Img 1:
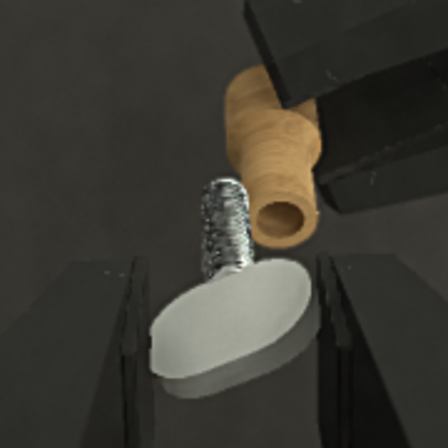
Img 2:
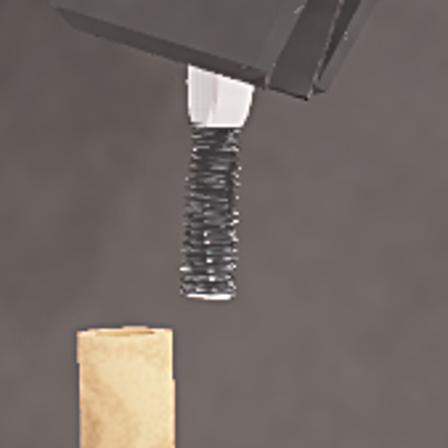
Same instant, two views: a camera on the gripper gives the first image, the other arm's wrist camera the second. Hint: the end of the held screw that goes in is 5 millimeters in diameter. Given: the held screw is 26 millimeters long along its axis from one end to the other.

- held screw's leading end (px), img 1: [224, 197]
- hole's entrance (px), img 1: [280, 220]
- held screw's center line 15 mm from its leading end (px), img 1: [230, 289]
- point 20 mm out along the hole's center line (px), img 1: [292, 356]
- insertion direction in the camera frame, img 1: [0.01, -0.59, 0.81]
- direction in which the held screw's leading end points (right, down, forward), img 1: [0.00, -0.52, 0.85]
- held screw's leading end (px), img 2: [207, 295]
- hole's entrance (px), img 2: [125, 332]
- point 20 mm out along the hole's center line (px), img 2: [119, 95]
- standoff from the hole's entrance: 3 mm
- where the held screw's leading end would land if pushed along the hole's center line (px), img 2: [207, 326]
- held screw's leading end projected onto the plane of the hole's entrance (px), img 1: [223, 181]

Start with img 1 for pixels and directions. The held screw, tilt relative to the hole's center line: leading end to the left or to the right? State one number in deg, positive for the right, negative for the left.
-1

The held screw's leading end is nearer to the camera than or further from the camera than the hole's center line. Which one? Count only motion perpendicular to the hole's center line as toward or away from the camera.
nearer

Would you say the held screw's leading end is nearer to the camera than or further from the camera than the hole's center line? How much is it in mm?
nearer, 6 mm

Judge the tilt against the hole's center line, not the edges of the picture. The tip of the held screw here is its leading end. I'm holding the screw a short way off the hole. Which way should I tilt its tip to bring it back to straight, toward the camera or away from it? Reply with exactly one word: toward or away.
toward

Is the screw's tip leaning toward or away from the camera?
It's leaning away from the camera.

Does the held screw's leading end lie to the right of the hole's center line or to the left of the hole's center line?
left
